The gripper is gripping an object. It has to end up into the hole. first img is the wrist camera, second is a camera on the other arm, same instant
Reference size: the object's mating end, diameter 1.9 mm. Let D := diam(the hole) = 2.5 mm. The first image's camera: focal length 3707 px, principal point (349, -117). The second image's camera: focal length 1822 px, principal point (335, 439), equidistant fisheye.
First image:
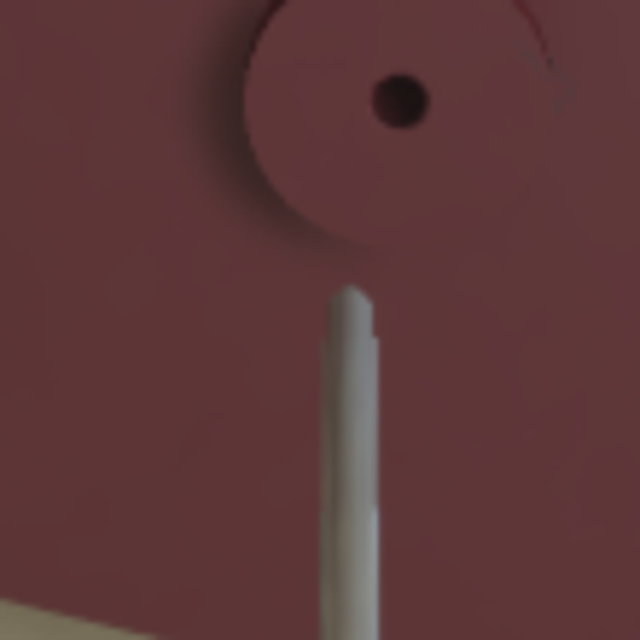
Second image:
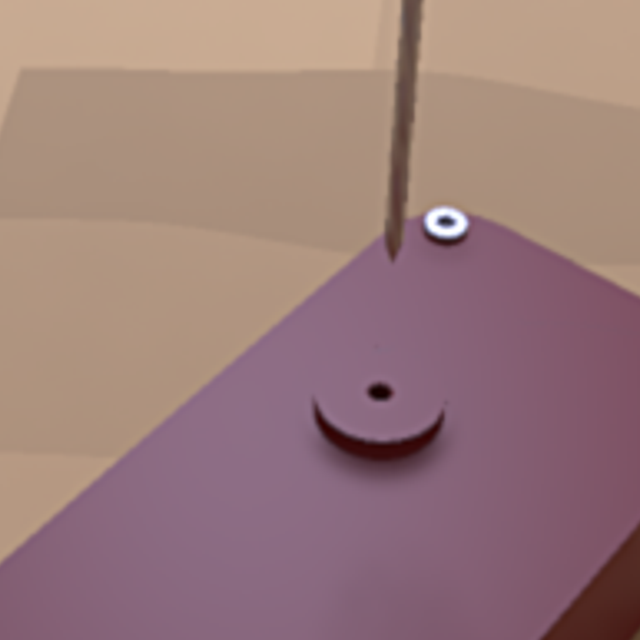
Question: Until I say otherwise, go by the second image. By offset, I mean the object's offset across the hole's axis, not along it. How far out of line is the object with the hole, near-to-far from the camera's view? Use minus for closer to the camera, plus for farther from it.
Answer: -2.4 mm
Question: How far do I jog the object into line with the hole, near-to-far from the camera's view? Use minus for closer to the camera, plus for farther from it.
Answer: +2.4 mm
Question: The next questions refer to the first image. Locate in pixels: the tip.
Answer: (349, 287)
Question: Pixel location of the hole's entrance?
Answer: (398, 103)
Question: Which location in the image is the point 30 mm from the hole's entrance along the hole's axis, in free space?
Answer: (409, 361)
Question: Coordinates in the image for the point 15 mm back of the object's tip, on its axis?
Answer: (349, 441)
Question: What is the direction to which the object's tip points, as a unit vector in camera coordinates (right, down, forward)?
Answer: [0.00, -0.26, 0.97]
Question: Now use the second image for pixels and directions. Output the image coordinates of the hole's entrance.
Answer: (380, 391)
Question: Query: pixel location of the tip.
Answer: (392, 262)
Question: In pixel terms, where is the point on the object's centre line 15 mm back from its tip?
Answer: (401, 139)
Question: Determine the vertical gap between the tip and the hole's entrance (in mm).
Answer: 20.3 mm
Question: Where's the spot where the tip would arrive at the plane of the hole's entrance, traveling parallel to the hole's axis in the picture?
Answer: (380, 408)
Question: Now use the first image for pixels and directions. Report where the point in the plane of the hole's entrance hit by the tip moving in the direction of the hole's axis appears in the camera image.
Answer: (349, 121)
